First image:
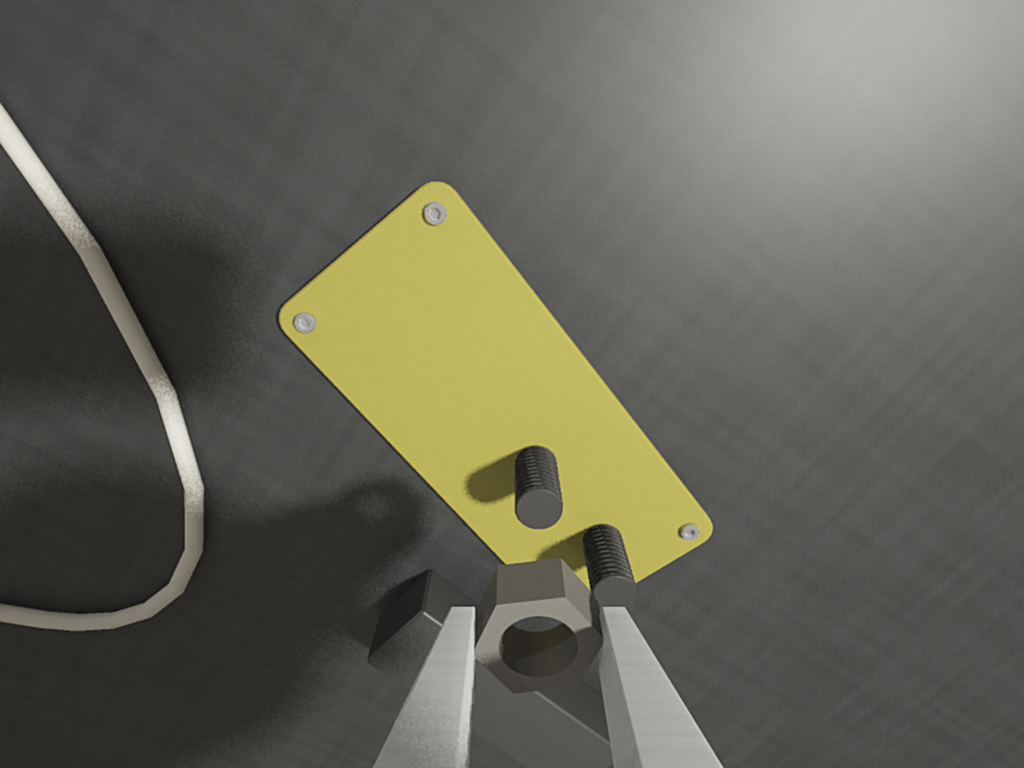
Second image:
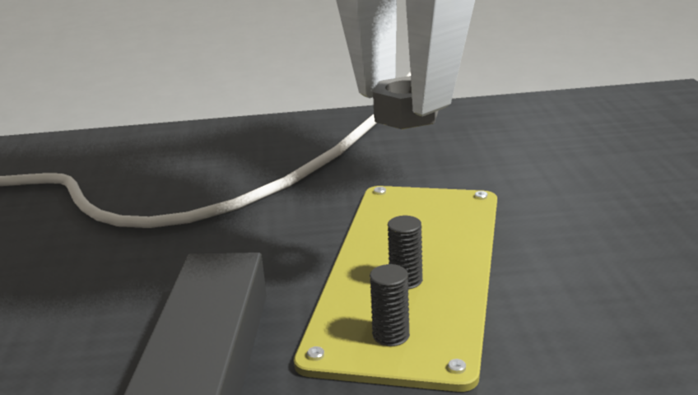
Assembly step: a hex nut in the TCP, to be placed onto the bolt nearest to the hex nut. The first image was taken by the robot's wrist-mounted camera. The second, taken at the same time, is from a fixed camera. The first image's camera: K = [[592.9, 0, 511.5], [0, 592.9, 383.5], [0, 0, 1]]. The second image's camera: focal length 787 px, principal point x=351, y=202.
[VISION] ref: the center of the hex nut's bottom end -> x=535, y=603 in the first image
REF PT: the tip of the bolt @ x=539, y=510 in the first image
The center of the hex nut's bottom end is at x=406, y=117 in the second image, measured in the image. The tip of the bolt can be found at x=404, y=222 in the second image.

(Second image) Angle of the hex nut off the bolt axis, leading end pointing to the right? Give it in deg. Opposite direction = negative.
0
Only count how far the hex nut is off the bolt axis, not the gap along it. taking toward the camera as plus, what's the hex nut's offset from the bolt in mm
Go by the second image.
-3.7 mm
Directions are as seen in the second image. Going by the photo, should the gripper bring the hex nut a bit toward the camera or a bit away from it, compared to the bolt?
A bit toward the camera, 3.7 mm.
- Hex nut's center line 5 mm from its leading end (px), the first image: x=537, y=628
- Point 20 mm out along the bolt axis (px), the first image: x=544, y=576
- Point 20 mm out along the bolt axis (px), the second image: x=402, y=157
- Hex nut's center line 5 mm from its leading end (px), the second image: x=406, y=99
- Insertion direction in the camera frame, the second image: [0.05, 0.89, 0.45]
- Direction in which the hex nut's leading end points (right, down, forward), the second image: [0.05, 0.89, 0.45]
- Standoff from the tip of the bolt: 30.3 mm
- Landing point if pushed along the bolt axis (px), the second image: x=408, y=216
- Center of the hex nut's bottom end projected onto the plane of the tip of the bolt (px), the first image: x=530, y=495
